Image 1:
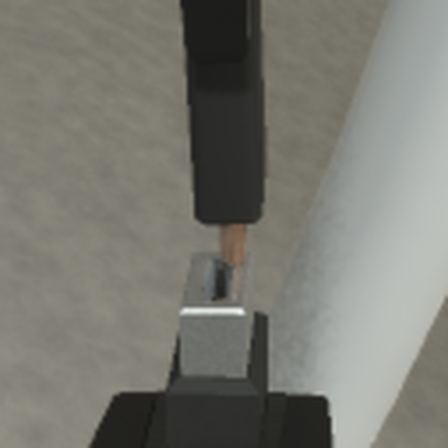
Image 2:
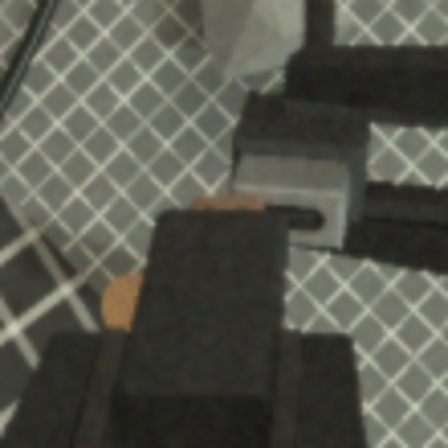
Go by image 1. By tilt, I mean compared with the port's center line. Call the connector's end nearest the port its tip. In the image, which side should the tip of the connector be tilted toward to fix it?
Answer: Left
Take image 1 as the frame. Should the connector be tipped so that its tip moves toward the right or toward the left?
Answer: Its tip should move toward the left.
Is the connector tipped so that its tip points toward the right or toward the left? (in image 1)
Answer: Its tip points toward the right.
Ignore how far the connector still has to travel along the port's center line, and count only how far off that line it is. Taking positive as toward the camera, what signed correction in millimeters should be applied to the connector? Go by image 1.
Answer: +7 mm
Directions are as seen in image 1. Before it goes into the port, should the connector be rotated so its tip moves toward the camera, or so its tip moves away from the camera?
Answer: It should be rotated so its tip moves toward the camera.
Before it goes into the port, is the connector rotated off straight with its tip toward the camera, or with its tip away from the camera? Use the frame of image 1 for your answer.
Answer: It's rotated with its tip away from the camera.
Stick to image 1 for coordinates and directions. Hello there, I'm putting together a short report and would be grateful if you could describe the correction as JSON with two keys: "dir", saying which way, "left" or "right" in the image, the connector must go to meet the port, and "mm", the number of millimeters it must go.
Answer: {"dir": "left", "mm": 2}
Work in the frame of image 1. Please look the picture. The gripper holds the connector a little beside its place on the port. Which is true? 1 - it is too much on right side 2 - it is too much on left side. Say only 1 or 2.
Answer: 1
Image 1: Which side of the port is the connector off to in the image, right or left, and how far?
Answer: Right, 2 mm
